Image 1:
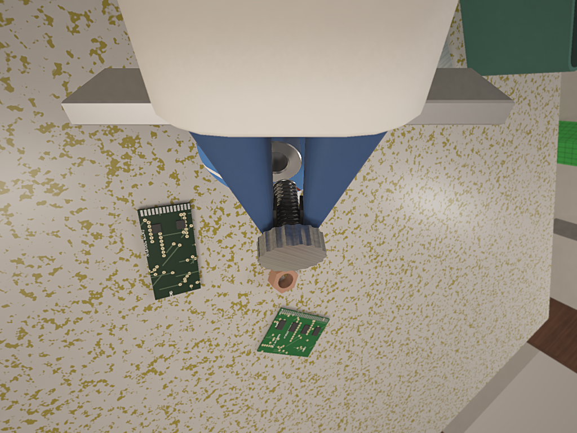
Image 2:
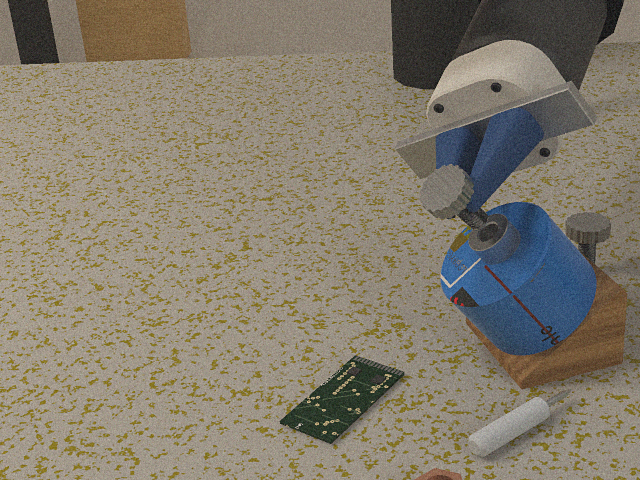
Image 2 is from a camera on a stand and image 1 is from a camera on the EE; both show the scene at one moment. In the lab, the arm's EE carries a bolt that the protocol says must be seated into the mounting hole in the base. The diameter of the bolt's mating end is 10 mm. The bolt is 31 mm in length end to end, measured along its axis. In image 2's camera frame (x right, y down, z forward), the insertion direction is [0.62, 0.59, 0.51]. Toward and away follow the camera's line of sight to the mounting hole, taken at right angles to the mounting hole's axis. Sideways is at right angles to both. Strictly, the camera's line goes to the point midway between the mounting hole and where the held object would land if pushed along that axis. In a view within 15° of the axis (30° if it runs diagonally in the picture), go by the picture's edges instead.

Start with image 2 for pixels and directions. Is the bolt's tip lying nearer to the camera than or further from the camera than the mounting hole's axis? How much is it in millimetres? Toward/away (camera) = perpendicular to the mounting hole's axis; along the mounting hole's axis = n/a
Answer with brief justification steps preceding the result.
Image 2: tip at (479, 221), mounting hole at (487, 231)
Image 1: tip at (284, 186), mounting hole at (275, 163)
Let g be the gap along the axis, d the offset away from image 2's camera, and s the offset to the right in image 2
s ≈ 0.4 mm
In image 2 it looks 6.0 mm out along the axis: 0.8 g + 0.6 d = 6.0
In image 1 it looks 8.9 mm out along the axis: 0.65 g - 0.54 d - 0.53 s = 8.9
Solving: g = 10.6 mm, d = -4.1 mm
Answer: nearer, 4.1 mm
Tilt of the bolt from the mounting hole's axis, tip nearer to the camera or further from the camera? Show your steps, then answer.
Tip at (479, 221)
30 mm back along its center line: (443, 188)
If it were straight, that would be at (442, 180)
The difference has a component of 5.9 px nearer to the camera
At about 1.24 px/mm, that's 5.9 / 1.24 = 4.8 mm
Its tail end leans asin(4.8 / 30) = 9° that way, so its tip points further from the camera
Answer: further
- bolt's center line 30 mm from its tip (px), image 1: (292, 256)
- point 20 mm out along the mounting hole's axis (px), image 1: (276, 199)
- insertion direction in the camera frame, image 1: [-0.04, -0.77, 0.63]
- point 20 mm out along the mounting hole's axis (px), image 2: (463, 205)
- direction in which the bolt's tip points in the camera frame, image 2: [0.62, 0.47, 0.63]
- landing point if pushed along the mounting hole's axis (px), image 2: (492, 235)
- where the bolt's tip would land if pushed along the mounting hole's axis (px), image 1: (283, 168)
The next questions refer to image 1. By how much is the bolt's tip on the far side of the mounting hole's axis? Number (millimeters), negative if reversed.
2.7
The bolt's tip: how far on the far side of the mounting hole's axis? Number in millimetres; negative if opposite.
2.7
